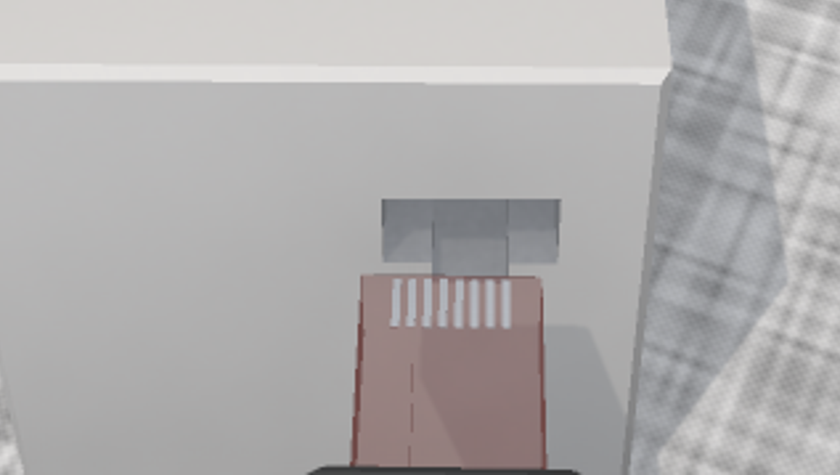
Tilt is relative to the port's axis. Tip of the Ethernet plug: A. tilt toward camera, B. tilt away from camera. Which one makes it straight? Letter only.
B

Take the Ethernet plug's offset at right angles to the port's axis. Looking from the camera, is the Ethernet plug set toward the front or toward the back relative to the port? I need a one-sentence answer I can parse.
It is set toward the back.

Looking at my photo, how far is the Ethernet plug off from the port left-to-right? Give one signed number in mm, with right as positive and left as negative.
-1.3 mm
